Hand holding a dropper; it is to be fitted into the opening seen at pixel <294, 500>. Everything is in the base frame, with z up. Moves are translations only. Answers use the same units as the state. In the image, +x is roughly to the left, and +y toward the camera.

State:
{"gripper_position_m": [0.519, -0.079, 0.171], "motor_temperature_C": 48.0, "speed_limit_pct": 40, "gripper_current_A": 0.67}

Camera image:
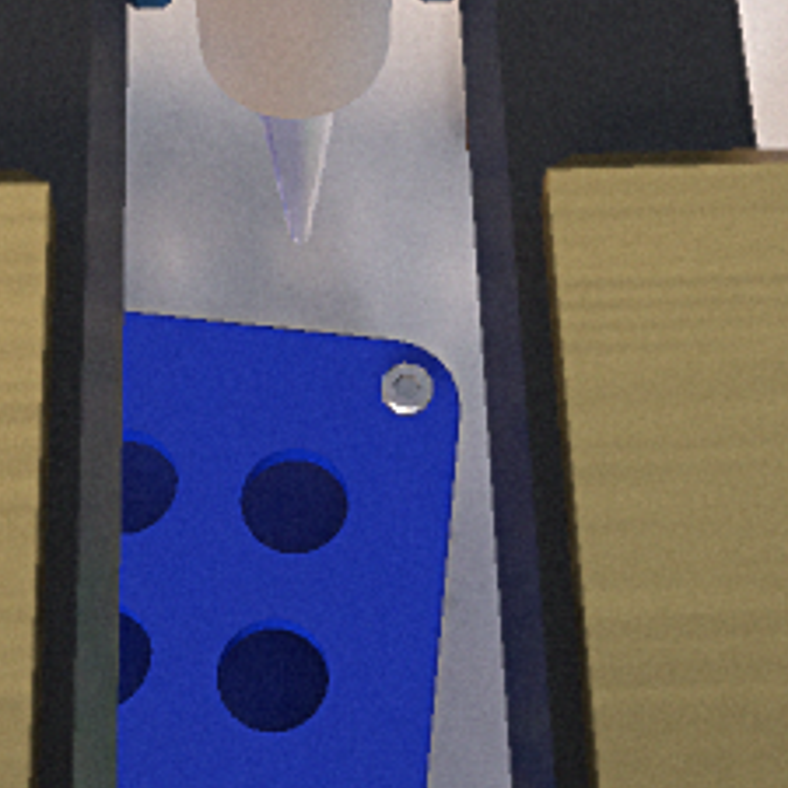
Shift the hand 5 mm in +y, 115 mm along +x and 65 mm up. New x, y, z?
[0.634, -0.074, 0.236]
